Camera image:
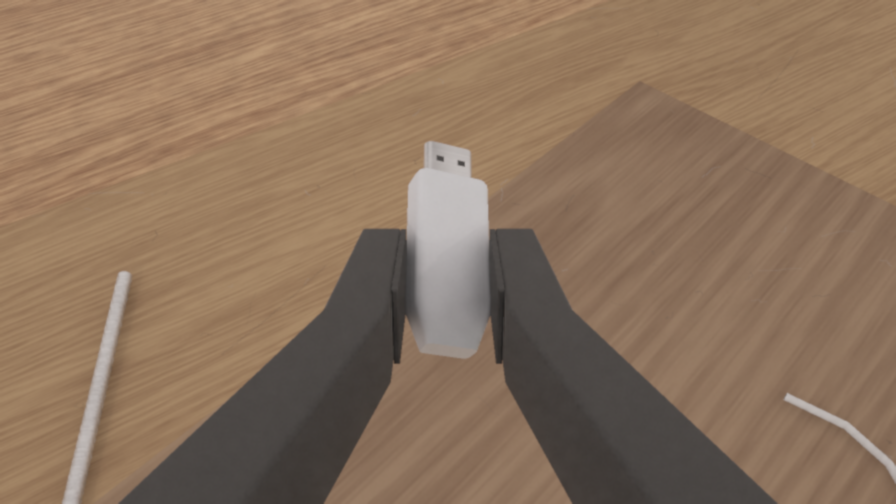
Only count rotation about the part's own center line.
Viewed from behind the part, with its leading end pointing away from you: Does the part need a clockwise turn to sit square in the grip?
No
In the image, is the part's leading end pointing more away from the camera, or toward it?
Away
